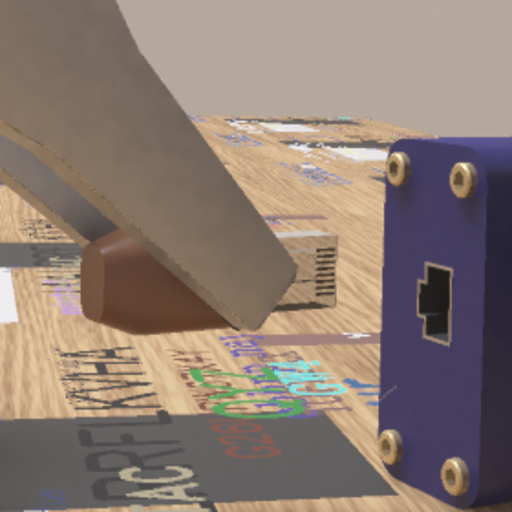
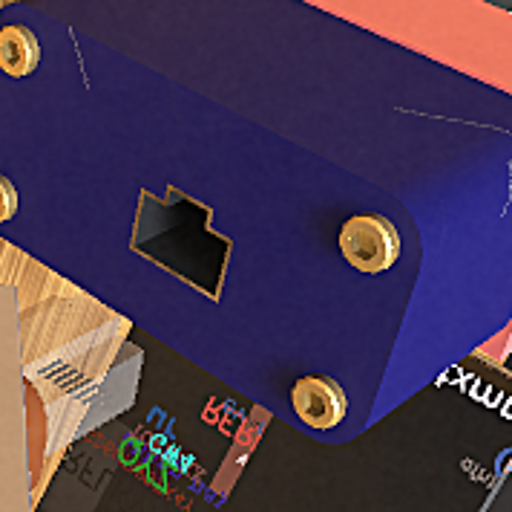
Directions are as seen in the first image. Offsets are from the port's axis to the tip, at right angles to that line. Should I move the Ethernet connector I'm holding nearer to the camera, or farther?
I should move it farther.
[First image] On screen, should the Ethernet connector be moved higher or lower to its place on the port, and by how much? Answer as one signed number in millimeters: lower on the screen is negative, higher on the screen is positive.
-7 mm
